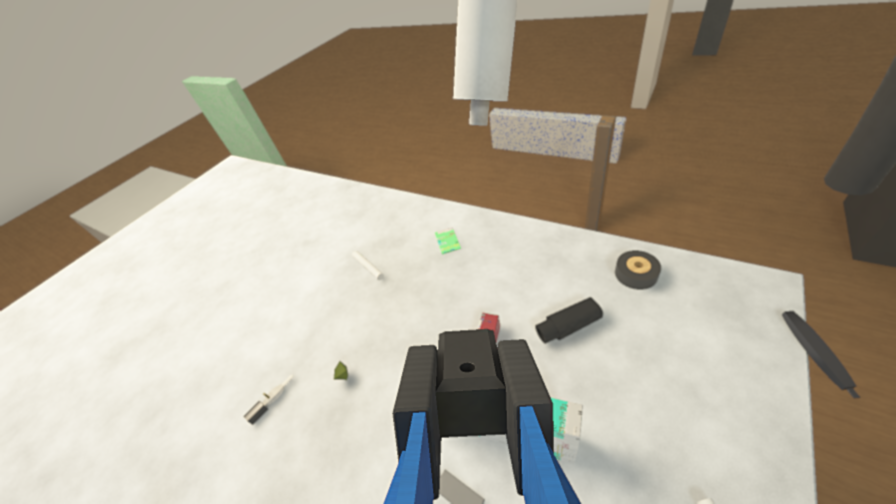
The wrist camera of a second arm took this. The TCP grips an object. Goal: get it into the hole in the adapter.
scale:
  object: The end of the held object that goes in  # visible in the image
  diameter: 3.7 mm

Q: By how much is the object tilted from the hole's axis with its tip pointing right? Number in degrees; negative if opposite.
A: -7

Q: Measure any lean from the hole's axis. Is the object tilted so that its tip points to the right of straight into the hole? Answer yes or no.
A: no

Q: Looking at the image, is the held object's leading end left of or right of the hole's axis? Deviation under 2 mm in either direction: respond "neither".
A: Right

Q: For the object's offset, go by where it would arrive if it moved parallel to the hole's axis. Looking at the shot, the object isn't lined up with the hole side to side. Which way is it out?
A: Right

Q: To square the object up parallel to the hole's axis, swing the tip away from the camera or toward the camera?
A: Toward

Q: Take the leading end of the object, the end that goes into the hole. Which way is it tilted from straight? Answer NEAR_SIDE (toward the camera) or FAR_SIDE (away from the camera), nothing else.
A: FAR_SIDE

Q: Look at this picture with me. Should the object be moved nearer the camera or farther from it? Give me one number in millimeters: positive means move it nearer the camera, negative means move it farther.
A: +2.7 mm

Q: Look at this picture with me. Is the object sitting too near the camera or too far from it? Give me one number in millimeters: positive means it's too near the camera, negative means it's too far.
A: -2.7 mm
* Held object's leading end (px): [478, 124]
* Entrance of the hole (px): [467, 367]
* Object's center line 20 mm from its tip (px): [487, 9]
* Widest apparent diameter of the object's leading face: 18 px
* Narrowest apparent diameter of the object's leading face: 1 px
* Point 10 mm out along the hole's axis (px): [464, 332]
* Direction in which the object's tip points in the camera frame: [-0.05, 0.92, 0.38]
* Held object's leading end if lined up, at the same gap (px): [451, 126]
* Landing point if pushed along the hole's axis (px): [488, 360]
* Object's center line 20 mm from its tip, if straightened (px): [473, 11]
